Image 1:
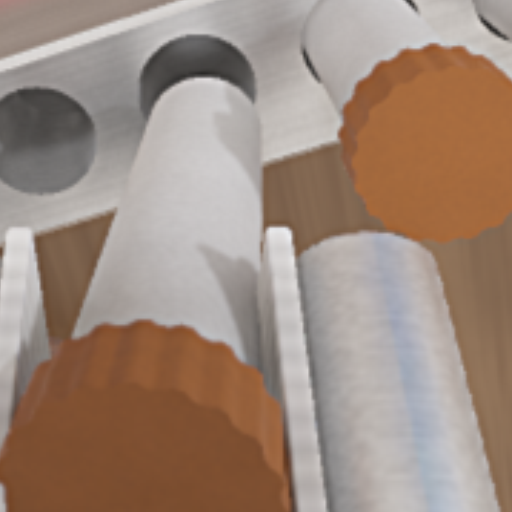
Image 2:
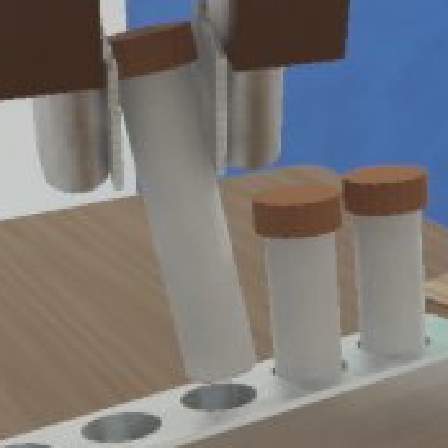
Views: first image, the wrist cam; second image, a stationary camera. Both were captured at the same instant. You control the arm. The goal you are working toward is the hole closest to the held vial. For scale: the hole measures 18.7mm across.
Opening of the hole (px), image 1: [197, 91]
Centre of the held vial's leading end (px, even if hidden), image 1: [205, 129]
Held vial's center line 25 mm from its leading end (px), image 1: [193, 197]
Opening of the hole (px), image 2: [219, 396]
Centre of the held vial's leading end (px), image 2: [222, 370]
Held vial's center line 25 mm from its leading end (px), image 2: [198, 269]
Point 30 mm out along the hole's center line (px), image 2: [206, 276]
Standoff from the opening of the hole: 7.5 mm
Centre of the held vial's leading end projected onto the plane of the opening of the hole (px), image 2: [225, 400]
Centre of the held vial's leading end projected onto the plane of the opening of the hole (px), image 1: [202, 111]
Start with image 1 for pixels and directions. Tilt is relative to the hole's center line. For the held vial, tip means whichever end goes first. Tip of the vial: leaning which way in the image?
Right
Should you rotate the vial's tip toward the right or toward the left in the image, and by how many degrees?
Toward the left, 6°
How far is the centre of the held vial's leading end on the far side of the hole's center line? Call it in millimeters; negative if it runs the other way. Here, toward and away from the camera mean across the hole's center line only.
3.4
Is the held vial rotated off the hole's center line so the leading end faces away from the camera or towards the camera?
Away
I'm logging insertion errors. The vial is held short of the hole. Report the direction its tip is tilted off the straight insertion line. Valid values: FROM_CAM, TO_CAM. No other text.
FROM_CAM
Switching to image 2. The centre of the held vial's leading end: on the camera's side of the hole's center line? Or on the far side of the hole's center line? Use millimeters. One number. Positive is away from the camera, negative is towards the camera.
-3.1
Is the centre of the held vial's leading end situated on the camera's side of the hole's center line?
Yes
